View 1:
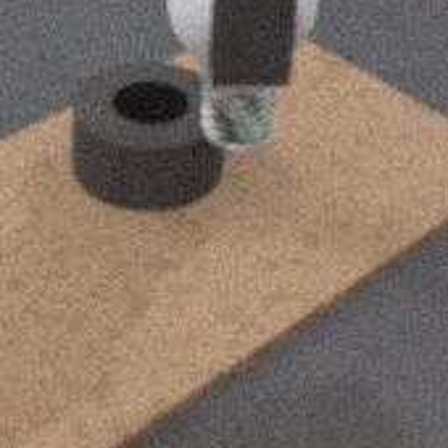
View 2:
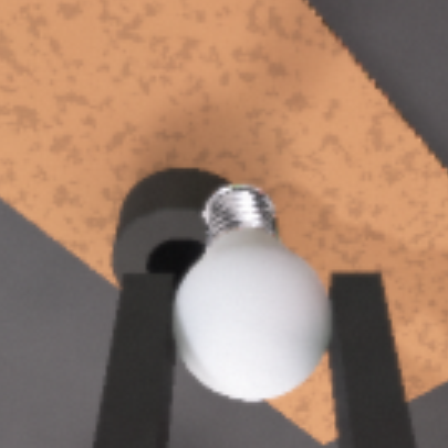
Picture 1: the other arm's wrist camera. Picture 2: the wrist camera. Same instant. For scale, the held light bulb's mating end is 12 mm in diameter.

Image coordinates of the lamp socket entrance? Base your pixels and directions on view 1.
(150, 102)
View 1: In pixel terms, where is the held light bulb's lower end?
(238, 128)
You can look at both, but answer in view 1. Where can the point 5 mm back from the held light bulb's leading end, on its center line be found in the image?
(239, 104)
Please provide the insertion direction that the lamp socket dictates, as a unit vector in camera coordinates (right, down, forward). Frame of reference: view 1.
[-0.08, 0.87, 0.48]
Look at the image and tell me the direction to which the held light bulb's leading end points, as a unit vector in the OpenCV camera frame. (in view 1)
[-0.04, 0.84, 0.55]
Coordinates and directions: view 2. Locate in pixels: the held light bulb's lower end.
(239, 210)
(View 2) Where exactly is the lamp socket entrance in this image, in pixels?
(183, 267)
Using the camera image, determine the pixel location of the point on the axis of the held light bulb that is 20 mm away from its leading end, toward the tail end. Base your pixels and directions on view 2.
(248, 291)
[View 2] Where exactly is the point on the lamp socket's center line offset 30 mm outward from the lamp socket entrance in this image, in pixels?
(172, 389)
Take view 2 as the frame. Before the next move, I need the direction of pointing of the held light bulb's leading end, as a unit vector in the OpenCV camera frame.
[-0.07, -0.71, 0.70]
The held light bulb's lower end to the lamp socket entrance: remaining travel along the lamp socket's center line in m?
0.0020 m
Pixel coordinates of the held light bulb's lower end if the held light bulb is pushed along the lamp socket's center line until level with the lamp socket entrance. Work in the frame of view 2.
(239, 203)
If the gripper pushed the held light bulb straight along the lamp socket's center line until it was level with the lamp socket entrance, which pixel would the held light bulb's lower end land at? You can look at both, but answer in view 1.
(237, 138)
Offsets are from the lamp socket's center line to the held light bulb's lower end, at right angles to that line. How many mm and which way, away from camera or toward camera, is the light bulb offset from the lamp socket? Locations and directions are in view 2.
14.7 mm toward the camera.
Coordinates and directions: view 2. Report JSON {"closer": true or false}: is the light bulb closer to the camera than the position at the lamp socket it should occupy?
{"closer": true}
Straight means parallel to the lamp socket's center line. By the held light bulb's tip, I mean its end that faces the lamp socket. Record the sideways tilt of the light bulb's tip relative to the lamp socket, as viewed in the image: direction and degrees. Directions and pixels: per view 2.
Left, 4°
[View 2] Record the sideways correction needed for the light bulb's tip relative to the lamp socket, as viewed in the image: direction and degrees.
Right, 4°
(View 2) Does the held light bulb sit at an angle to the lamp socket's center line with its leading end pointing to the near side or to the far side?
near side
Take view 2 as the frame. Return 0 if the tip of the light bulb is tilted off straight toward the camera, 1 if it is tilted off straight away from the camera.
0
